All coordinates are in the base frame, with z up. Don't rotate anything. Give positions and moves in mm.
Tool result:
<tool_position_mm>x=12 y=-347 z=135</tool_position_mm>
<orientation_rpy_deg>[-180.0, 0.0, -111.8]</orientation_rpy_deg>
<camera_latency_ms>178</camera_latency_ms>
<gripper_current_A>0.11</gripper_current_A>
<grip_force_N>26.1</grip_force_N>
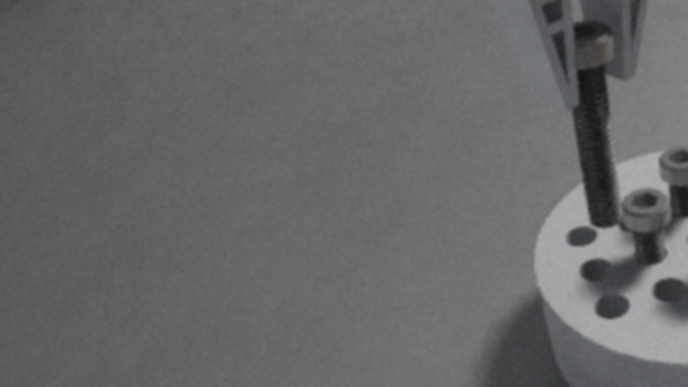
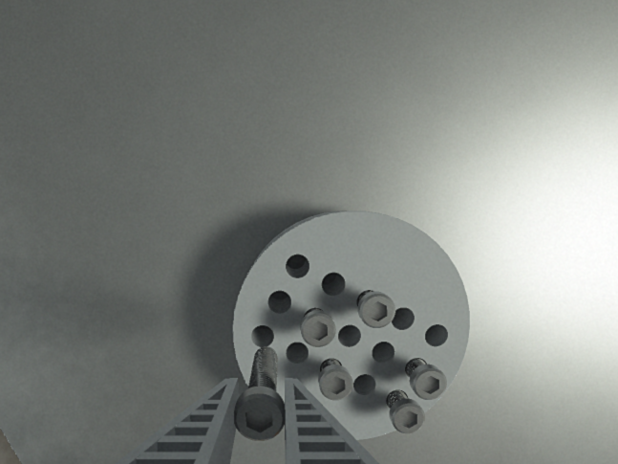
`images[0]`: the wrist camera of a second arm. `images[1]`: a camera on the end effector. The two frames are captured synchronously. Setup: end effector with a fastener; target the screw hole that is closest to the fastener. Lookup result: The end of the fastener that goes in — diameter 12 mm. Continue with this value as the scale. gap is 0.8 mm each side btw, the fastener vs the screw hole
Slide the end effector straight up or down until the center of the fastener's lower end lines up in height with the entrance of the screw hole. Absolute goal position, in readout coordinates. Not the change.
x=12 y=-347 z=96
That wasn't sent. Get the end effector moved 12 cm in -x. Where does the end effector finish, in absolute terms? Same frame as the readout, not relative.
x=-108 y=-347 z=135
